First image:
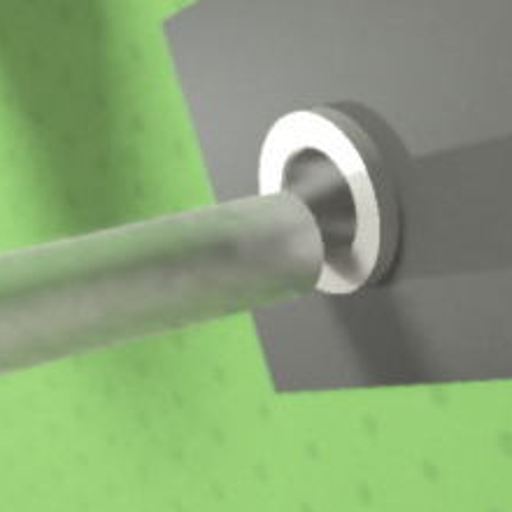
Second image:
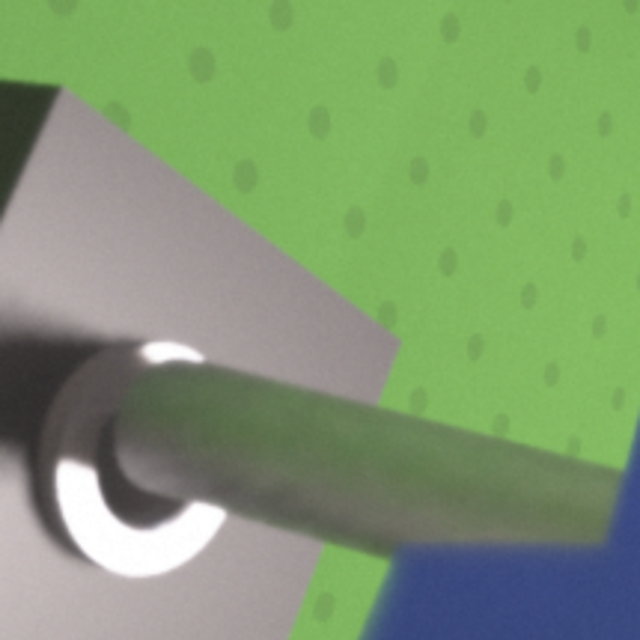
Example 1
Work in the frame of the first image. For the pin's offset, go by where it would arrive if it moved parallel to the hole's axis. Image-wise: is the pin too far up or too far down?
Too far down

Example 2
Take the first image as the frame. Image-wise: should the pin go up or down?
Up

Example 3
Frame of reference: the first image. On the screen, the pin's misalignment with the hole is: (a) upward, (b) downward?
(b) downward

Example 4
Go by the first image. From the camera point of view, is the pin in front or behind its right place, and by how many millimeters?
Behind, 2 mm

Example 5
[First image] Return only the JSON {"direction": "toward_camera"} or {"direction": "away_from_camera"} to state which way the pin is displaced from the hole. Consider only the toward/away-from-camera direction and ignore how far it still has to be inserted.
{"direction": "away_from_camera"}

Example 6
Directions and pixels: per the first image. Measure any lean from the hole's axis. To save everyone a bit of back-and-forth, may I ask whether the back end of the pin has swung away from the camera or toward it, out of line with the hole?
Toward

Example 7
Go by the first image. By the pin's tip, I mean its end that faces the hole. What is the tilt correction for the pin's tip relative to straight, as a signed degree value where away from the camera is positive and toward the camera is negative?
-3°

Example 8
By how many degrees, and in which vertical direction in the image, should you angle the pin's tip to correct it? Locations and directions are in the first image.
4° up
